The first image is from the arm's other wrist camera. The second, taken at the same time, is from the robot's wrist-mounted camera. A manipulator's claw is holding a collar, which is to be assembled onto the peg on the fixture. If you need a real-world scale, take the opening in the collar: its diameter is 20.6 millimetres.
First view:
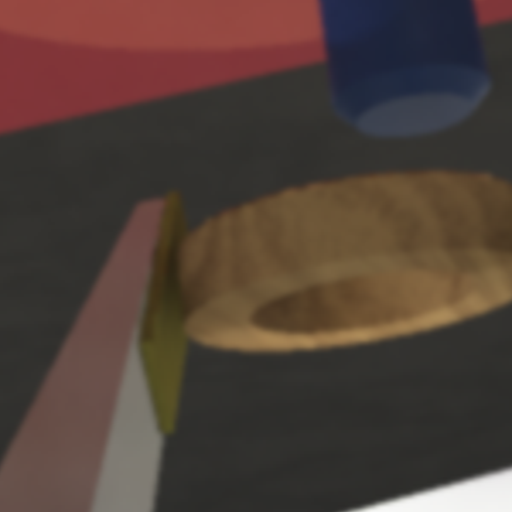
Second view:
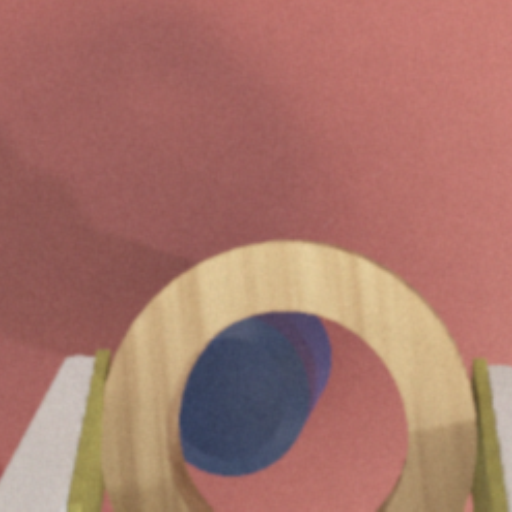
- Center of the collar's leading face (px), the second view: [293, 422]
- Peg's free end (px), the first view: [415, 115]
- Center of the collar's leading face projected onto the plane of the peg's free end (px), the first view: [340, 126]
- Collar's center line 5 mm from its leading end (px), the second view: [288, 431]
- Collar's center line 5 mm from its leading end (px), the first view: [362, 284]

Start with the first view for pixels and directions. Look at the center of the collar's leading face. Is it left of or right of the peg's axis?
Left

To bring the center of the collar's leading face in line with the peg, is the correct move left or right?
Right
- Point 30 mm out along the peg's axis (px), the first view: [470, 455]
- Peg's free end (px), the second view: [227, 397]
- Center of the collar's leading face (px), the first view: [354, 229]
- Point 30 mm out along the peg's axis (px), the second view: [176, 450]
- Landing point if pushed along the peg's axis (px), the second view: [302, 407]
